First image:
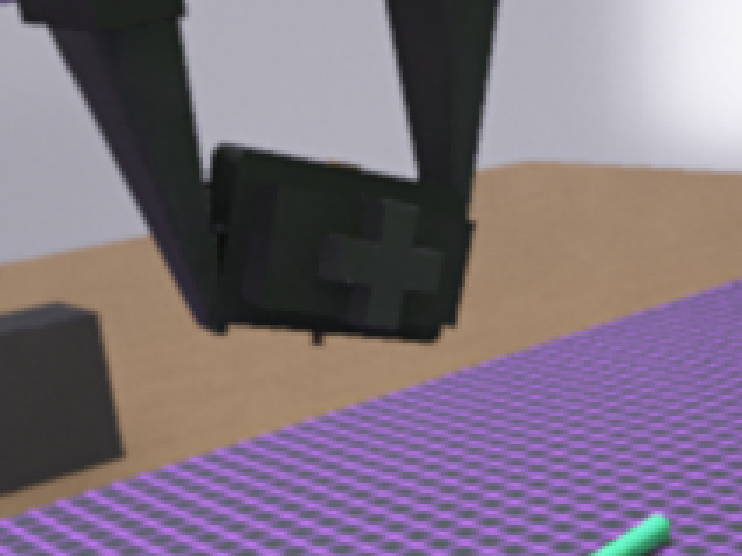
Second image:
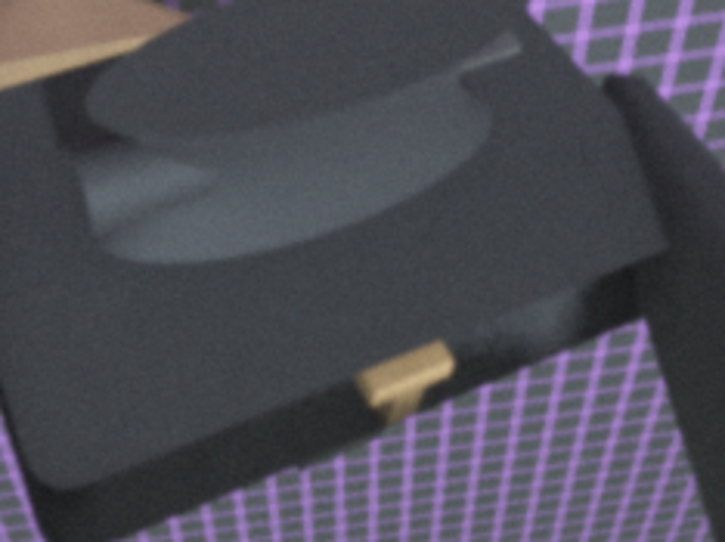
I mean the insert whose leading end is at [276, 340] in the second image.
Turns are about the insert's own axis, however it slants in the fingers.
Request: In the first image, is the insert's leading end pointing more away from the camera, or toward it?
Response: toward
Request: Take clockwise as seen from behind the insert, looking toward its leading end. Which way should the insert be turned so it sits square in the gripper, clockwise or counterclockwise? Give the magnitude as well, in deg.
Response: 21 degrees clockwise
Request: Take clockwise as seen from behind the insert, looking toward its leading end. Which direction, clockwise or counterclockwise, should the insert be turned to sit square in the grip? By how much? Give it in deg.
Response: 21 degrees clockwise
